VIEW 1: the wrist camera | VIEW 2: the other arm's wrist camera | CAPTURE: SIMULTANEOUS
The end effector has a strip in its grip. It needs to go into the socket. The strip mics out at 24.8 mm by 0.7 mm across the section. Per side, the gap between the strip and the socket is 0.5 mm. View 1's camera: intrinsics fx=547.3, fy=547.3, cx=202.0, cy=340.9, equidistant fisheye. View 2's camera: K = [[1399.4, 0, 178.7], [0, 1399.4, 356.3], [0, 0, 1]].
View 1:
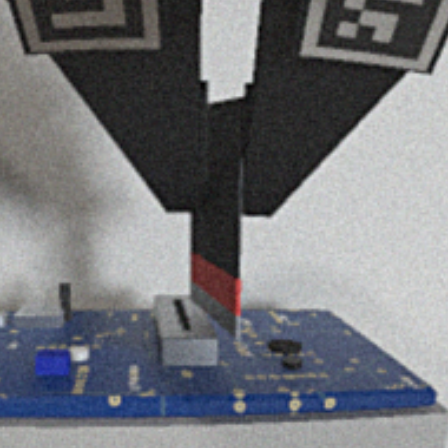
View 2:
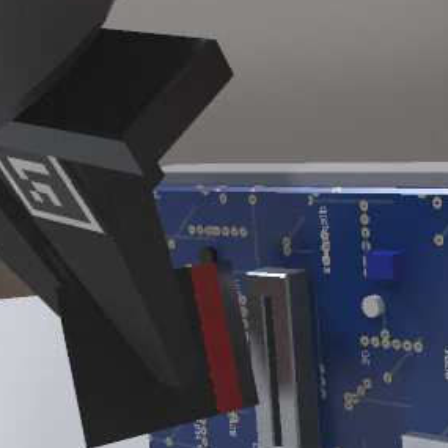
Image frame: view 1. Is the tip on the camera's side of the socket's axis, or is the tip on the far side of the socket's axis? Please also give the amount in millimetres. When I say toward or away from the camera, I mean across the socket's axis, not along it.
Camera's side, 6.1 mm
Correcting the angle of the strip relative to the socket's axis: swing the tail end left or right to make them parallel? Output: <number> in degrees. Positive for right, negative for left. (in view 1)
1
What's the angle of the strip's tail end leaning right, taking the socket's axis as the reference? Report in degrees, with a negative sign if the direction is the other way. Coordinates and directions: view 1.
-1
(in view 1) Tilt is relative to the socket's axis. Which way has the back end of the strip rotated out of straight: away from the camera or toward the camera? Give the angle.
Toward the camera, 4°
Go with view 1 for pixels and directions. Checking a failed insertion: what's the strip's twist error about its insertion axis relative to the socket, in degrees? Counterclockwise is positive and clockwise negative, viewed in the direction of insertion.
12°
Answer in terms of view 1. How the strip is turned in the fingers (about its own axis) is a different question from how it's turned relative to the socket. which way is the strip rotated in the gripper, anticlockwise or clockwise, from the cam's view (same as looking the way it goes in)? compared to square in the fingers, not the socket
anticlockwise
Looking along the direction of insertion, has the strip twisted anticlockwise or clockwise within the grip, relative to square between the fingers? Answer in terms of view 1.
anticlockwise
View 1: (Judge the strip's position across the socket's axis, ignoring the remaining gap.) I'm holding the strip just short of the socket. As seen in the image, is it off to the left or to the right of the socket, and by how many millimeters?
To the right, 5.8 mm
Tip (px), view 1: (212, 316)
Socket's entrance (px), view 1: (181, 312)
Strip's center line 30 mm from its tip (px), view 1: (213, 151)
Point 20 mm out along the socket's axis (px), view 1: (183, 209)
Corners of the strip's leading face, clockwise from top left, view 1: (190, 299), (193, 299), (239, 338), (235, 338)
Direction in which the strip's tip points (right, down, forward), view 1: [0.00, 0.94, 0.35]
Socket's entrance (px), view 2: (272, 373)
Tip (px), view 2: (243, 332)
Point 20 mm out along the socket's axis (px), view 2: (186, 400)
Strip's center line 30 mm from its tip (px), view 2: (113, 359)
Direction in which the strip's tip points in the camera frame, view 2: [0.70, -0.15, 0.70]
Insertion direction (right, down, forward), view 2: [0.72, -0.21, 0.66]
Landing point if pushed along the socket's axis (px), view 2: (247, 331)
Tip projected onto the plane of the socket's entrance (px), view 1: (212, 321)
